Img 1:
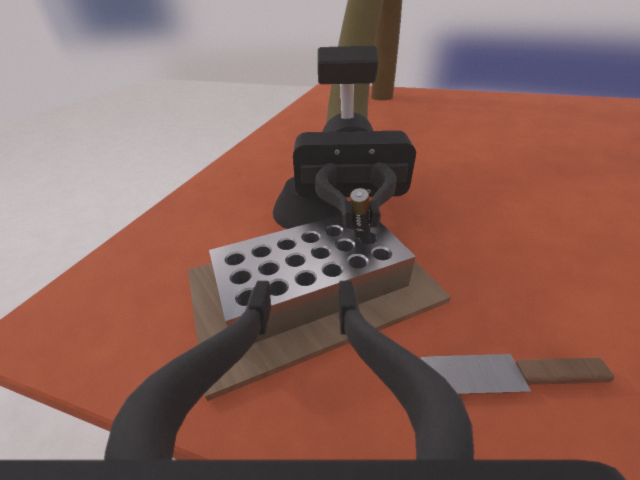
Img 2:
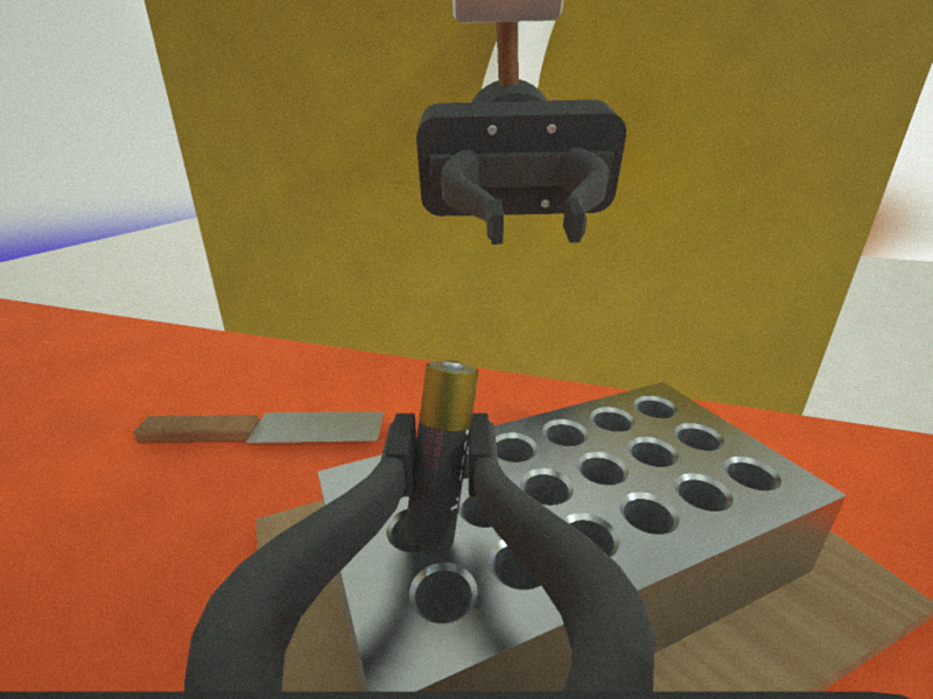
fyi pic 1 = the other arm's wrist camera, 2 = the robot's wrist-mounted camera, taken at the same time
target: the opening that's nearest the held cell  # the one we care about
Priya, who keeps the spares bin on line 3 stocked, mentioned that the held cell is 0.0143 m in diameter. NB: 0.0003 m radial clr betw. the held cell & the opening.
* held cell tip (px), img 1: (362, 232)
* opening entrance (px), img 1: (367, 237)
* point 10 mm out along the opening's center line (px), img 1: (368, 228)
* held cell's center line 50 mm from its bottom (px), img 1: (359, 194)
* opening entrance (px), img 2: (415, 528)
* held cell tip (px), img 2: (429, 538)
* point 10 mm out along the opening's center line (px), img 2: (414, 503)
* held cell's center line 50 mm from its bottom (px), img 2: (452, 366)
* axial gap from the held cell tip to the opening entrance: 2.3 mm
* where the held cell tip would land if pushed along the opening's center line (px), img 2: (429, 543)
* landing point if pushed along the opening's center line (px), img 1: (362, 234)
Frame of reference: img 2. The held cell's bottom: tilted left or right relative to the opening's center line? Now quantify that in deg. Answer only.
left, 10°
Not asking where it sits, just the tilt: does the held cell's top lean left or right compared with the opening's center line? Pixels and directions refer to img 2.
right
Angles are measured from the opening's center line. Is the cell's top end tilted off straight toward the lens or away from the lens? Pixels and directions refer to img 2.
Away from the lens, 16 degrees.
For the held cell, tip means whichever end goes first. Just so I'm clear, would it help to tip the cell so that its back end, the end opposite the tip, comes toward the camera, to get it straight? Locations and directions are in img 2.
Yes
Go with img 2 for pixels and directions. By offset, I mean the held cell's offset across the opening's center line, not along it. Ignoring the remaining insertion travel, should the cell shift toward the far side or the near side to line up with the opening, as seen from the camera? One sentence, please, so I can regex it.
It should shift toward the far side.
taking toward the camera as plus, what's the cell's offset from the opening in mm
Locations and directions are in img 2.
+6.1 mm
